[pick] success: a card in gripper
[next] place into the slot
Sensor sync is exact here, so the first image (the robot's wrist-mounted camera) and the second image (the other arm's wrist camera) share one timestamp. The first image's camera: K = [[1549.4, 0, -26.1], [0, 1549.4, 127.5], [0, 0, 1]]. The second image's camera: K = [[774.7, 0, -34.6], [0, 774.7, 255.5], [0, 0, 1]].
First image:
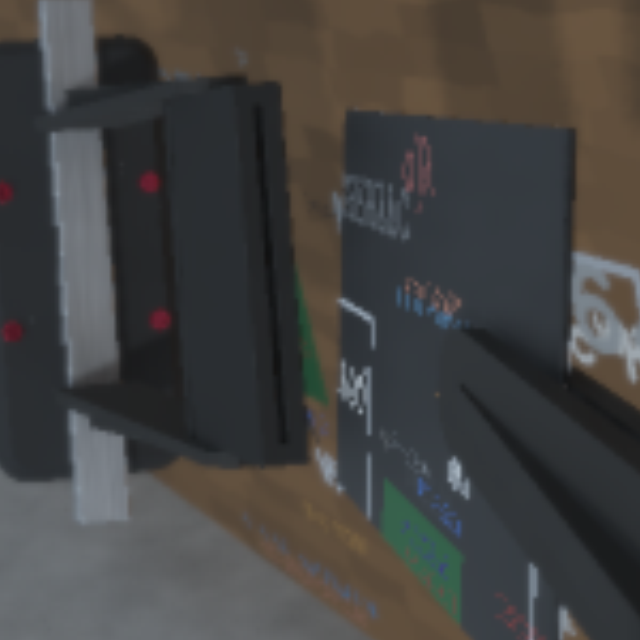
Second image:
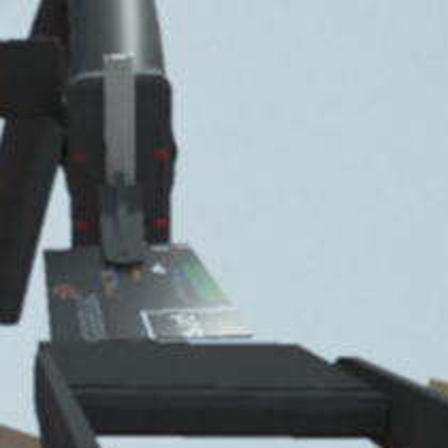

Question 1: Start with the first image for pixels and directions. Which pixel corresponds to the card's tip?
(343, 296)

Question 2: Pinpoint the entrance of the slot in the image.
(271, 273)

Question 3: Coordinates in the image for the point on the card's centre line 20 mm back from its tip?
(377, 317)

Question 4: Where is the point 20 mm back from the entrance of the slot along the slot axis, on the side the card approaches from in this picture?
(318, 277)

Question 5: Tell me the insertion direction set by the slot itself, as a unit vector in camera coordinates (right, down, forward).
[-0.16, 0.06, 0.99]

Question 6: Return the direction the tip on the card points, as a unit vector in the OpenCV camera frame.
[0.01, -0.03, 1.00]

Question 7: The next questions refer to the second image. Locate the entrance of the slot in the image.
(166, 358)

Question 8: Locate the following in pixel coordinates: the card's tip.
(150, 339)

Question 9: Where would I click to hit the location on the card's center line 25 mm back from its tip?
(137, 306)

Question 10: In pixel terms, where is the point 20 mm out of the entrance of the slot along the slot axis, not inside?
(145, 338)

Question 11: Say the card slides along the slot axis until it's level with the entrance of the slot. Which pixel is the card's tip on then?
(177, 365)

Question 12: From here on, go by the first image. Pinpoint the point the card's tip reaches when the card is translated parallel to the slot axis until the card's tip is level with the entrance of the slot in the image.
(282, 289)

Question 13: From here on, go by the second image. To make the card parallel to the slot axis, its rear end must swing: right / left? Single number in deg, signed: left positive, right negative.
5

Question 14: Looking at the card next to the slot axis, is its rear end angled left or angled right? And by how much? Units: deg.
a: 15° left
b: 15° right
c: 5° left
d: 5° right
d

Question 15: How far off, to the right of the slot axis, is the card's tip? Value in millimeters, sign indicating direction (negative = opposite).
2.6

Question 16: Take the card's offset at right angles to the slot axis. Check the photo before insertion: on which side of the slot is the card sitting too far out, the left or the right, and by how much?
The right, 2.6 mm

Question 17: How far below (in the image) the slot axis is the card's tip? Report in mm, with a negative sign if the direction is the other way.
1.7

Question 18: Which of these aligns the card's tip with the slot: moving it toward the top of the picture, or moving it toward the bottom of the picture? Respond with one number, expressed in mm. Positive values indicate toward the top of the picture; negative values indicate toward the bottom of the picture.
1.7

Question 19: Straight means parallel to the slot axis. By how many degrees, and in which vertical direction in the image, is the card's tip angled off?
10° down

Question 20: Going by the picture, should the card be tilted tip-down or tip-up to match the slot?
tip-up

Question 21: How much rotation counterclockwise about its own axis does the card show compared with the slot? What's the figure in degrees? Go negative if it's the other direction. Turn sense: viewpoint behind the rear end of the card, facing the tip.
-5
